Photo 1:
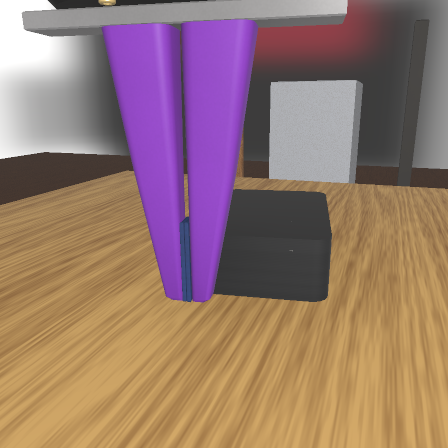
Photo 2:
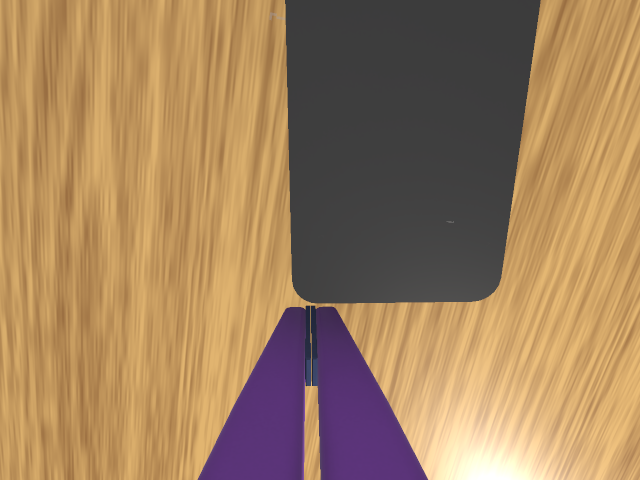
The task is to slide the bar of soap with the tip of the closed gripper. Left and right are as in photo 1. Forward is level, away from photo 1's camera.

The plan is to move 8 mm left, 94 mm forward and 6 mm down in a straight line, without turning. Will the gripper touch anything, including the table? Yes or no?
Yes
